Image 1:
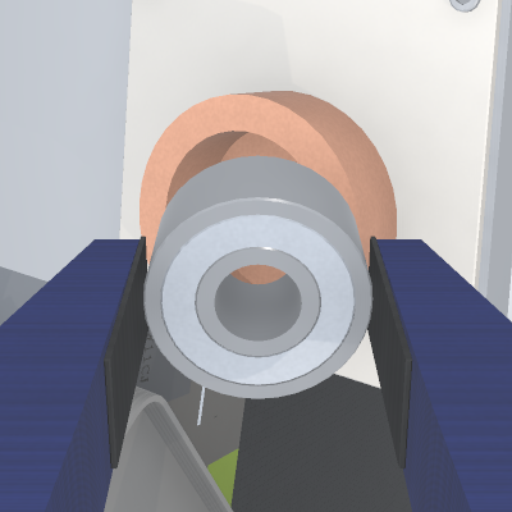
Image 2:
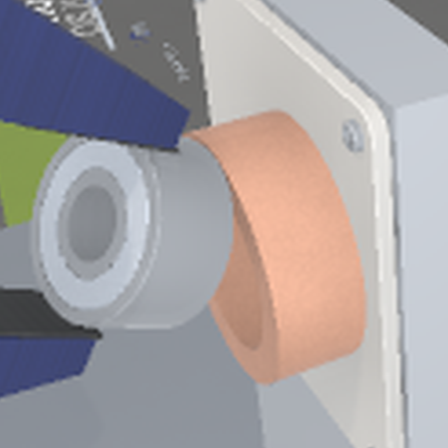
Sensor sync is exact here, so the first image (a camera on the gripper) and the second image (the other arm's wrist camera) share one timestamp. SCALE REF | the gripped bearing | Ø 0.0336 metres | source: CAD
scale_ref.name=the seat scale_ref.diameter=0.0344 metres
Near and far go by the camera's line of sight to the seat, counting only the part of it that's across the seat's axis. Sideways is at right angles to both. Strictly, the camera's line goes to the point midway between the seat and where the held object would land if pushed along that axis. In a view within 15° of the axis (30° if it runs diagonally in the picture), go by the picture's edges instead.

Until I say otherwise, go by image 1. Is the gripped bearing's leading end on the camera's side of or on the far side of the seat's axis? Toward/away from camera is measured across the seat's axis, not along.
Camera's side

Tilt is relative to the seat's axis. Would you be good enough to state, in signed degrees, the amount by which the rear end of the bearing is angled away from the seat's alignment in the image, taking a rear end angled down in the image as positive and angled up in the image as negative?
+26.3°

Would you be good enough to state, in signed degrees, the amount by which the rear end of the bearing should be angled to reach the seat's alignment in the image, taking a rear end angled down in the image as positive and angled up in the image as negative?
-26.3°

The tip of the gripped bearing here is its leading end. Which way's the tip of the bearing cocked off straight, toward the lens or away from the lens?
Away

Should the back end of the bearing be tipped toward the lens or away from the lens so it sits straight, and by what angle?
Away from the lens, 23.5°

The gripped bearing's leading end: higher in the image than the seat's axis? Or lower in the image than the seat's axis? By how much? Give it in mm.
5.1 mm lower

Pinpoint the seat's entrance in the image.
(240, 225)

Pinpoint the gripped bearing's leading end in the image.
(258, 250)

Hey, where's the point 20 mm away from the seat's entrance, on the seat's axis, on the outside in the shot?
(172, 248)

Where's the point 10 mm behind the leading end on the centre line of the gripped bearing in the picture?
(258, 283)

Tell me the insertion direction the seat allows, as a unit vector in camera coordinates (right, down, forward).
[0.52, -0.02, 0.85]

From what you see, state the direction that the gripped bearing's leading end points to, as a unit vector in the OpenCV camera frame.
[0.00, -0.28, 0.96]

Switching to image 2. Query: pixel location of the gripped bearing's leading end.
(166, 231)

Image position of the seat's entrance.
(224, 260)

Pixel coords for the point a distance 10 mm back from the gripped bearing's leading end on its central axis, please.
(118, 226)

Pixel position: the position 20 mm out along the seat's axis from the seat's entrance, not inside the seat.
(115, 294)

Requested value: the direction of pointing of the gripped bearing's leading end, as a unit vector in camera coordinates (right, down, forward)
[0.60, 0.10, 0.80]

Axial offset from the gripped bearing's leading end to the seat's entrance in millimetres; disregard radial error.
9.7 mm

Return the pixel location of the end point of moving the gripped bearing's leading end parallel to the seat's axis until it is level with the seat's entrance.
(219, 215)

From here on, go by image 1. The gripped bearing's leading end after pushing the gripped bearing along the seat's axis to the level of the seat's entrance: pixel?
(287, 238)
